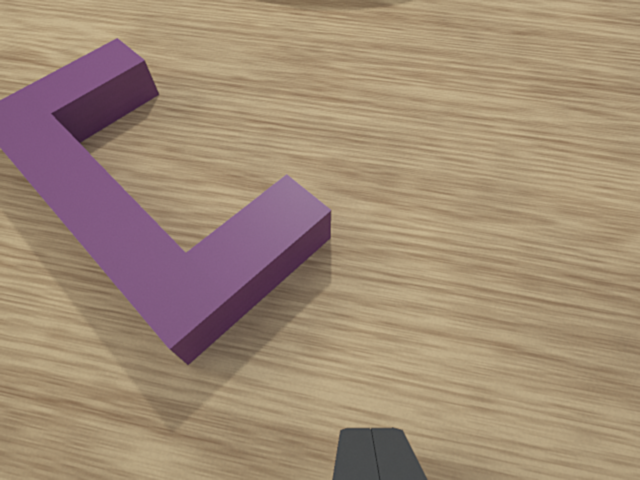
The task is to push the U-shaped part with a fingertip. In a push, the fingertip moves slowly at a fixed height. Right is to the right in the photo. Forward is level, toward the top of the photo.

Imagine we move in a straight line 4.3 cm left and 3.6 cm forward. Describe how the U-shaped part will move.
It slides along with almost no turn.

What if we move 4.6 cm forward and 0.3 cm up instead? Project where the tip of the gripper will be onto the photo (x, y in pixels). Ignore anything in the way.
(361, 255)
